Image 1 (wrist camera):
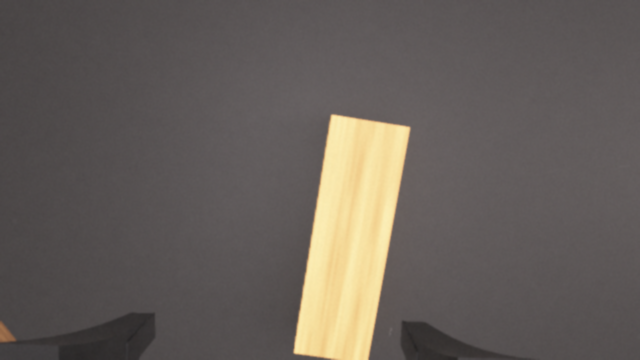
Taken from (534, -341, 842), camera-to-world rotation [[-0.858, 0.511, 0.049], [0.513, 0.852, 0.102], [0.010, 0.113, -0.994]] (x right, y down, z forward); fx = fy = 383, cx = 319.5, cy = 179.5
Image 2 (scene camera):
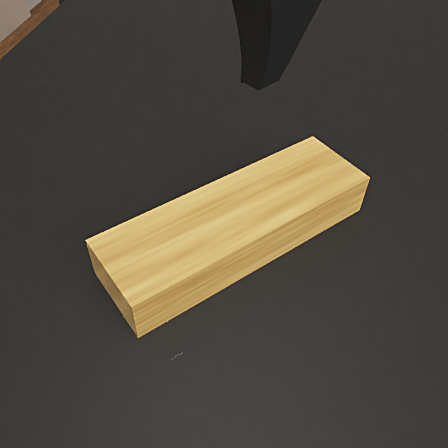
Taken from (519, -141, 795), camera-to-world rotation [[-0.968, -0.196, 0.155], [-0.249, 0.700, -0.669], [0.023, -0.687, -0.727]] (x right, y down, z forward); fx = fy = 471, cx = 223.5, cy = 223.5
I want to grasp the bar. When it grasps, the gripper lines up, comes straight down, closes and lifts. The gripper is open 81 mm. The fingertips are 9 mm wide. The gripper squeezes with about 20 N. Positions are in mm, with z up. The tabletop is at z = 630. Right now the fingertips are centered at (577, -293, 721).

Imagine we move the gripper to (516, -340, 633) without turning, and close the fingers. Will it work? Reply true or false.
true

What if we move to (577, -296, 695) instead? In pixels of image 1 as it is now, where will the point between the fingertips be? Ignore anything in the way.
(282, 290)

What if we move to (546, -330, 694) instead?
(302, 179)

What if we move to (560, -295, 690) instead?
(318, 268)

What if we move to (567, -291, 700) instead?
(308, 295)

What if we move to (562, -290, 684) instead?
(321, 275)

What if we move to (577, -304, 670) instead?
(277, 254)

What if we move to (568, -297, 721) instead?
(294, 306)
